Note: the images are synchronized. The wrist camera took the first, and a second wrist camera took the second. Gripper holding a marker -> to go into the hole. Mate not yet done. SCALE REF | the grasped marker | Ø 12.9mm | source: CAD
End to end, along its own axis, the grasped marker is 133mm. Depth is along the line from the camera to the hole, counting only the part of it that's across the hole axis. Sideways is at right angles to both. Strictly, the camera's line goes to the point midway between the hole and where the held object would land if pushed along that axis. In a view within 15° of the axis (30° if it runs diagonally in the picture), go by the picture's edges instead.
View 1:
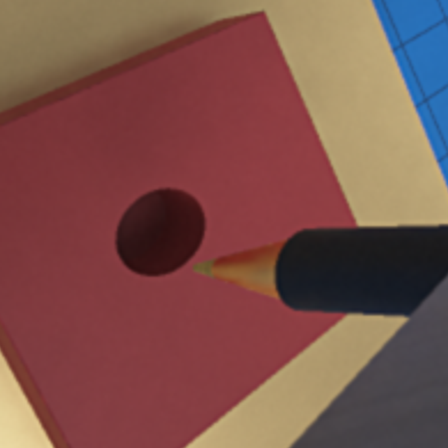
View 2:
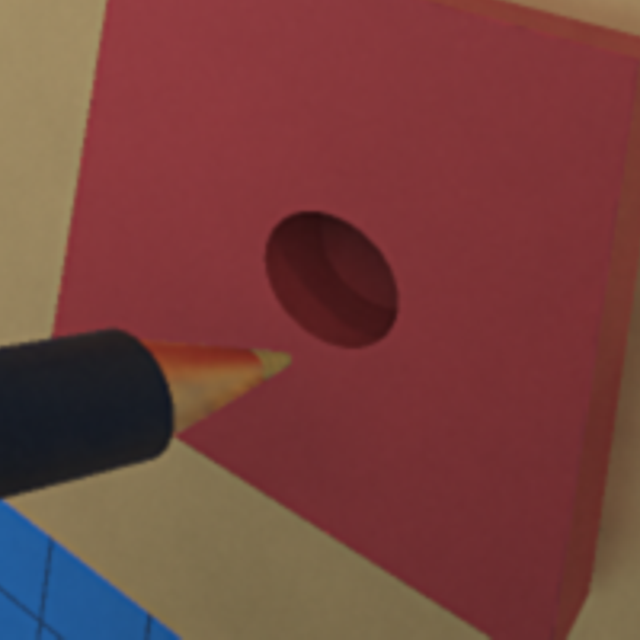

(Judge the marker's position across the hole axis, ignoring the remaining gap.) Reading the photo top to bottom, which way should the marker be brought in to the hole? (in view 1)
Toward the top

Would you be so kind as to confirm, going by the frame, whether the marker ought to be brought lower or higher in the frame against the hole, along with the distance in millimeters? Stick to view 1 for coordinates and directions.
Higher, 4.5 mm

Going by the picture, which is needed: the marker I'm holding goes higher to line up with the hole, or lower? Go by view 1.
higher

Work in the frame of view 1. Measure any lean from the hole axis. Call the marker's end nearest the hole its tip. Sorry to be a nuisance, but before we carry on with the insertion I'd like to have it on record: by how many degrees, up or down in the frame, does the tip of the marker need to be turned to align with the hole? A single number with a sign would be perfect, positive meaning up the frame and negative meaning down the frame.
+9°

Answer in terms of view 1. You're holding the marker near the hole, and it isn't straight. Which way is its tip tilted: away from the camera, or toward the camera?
toward

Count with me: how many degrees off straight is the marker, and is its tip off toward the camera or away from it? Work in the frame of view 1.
8 degrees, toward the camera.

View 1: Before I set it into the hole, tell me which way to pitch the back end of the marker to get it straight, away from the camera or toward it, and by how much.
Toward the camera by 8°

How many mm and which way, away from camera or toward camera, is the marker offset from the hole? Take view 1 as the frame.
4.0 mm toward the camera.

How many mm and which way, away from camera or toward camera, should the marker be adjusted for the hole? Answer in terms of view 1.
4.0 mm away from the camera.

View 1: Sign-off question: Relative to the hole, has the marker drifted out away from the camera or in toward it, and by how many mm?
In toward the camera, 4.0 mm
